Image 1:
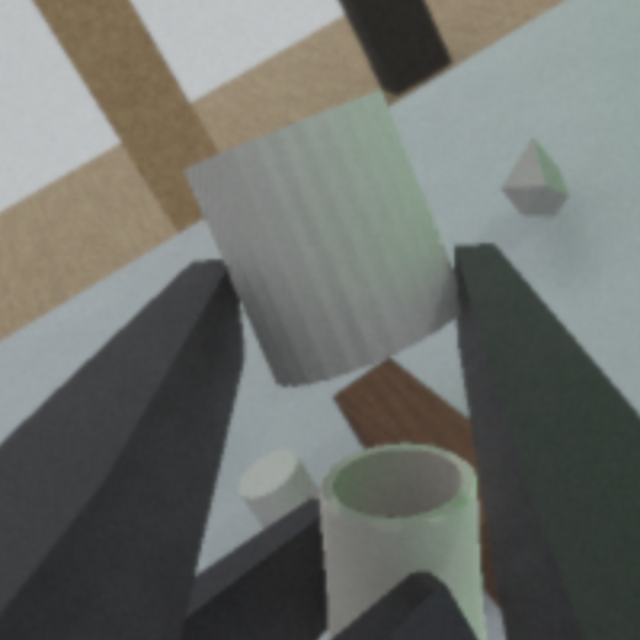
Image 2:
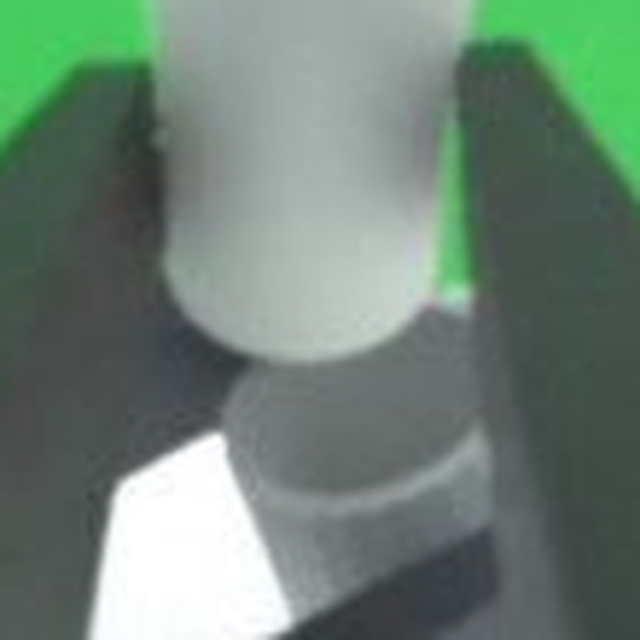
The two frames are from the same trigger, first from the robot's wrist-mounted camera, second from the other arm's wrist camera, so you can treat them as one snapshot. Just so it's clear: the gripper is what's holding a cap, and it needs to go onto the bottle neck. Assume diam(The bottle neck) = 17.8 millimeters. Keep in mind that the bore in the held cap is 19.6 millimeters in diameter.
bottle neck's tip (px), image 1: (397, 481)
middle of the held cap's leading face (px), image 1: (371, 340)
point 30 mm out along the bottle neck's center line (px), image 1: (381, 226)
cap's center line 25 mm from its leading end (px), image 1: (285, 134)
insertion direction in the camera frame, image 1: [0.05, 0.96, 0.28]
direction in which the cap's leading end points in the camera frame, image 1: [0.37, 0.92, 0.11]
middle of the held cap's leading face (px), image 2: (370, 394)
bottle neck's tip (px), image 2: (301, 258)
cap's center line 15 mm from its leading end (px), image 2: (424, 542)
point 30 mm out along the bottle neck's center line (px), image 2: (294, 526)
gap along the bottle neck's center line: 15 mm
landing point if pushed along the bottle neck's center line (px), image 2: (379, 249)
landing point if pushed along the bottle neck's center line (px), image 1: (379, 460)

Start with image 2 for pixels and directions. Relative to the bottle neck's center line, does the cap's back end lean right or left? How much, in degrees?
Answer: right, 18.5 degrees

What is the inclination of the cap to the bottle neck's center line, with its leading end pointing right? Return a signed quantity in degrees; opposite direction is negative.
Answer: -18.5

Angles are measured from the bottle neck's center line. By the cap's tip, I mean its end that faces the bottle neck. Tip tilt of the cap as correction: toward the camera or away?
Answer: As correction, the tip should be tilted 10.4° toward the camera.

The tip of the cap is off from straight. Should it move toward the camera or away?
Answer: toward

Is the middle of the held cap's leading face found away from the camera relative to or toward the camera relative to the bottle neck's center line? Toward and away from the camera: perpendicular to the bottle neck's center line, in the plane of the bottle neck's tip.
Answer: away

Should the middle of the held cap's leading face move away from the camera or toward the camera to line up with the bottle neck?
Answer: toward
